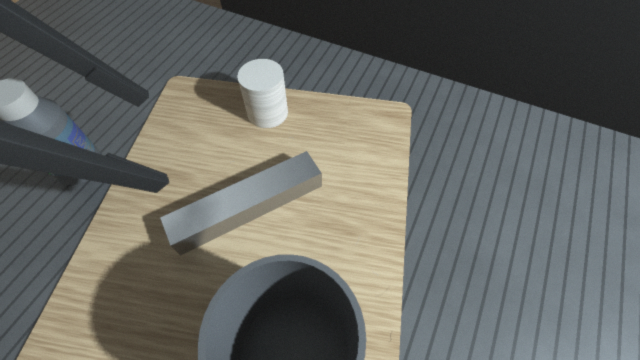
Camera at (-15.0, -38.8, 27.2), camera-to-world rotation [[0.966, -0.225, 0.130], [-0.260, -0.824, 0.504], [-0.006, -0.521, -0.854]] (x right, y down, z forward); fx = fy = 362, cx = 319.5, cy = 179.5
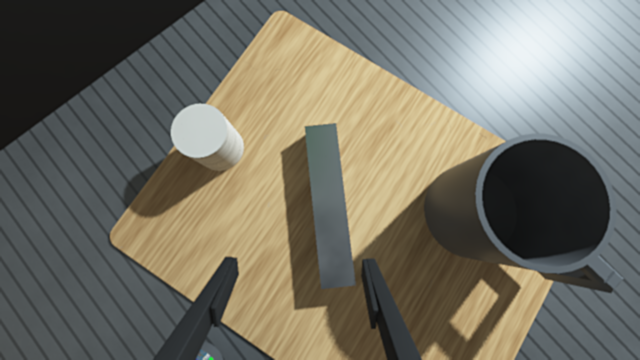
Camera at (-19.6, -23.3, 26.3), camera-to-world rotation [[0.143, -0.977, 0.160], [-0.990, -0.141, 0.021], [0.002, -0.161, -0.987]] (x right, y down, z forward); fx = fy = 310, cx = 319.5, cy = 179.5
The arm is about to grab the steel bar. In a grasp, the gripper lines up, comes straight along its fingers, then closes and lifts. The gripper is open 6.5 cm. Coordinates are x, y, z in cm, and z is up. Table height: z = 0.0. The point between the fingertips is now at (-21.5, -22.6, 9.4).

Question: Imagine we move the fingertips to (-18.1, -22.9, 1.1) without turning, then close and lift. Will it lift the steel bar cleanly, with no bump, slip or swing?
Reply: Yes

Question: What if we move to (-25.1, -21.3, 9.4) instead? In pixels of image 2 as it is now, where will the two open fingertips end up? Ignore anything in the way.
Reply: (200, 332) and (327, 334)

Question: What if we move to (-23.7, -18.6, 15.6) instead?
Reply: (53, 337) and (256, 339)

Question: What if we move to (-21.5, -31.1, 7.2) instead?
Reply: (389, 282) and (499, 283)

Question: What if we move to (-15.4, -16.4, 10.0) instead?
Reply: (144, 134) and (263, 135)

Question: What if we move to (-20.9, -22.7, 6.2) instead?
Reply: (254, 249) and (357, 250)

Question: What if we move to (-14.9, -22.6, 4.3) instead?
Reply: (273, 163) and (363, 164)

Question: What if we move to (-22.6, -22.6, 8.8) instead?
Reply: (237, 283) and (357, 285)
